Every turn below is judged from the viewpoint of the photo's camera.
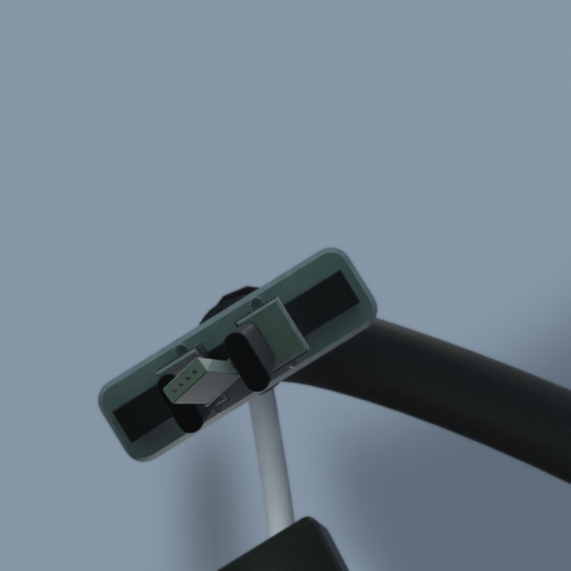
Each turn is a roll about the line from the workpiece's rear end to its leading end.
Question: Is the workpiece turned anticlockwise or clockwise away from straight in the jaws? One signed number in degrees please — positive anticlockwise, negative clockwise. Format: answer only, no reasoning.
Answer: 8

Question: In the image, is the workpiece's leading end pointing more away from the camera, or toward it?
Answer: toward
